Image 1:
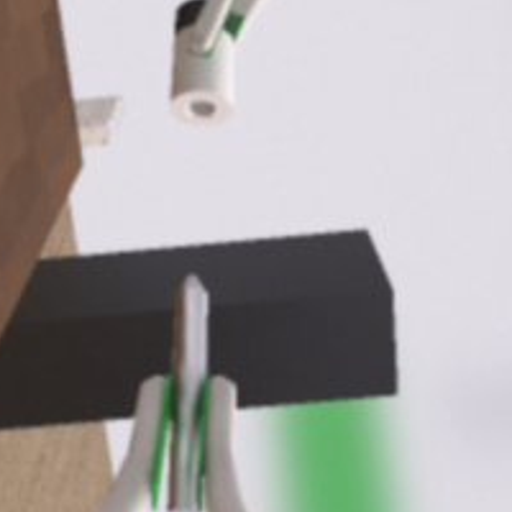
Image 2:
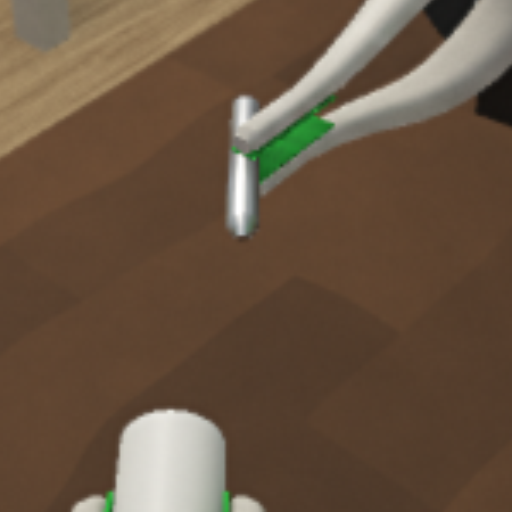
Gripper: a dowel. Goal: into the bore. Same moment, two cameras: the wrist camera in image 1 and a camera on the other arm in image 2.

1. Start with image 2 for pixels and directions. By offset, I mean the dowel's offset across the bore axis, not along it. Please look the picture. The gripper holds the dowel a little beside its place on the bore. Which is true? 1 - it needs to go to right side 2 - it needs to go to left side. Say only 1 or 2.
2
